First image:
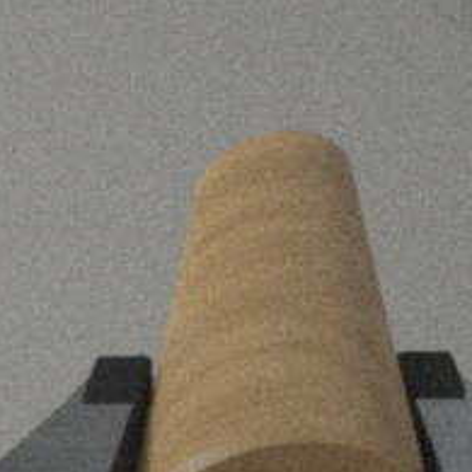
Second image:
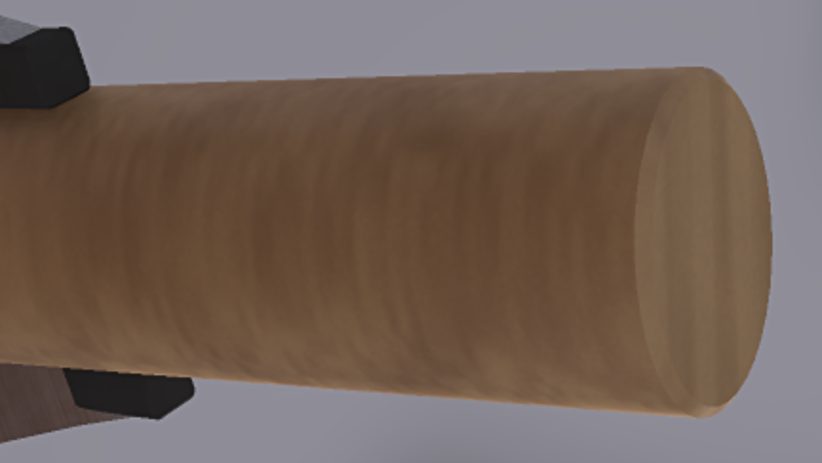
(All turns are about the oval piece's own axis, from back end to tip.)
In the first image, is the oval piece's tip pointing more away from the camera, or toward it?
Away
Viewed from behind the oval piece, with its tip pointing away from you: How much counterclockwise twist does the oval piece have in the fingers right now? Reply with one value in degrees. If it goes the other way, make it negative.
20
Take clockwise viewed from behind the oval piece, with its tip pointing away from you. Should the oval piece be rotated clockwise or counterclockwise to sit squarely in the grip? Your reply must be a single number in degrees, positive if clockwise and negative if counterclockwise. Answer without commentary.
20
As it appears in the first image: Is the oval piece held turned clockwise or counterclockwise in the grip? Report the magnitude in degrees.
Counterclockwise, 20 deg
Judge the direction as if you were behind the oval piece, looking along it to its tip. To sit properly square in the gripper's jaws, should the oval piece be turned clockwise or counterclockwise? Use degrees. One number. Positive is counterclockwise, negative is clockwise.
-20
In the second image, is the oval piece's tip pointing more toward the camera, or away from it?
Toward
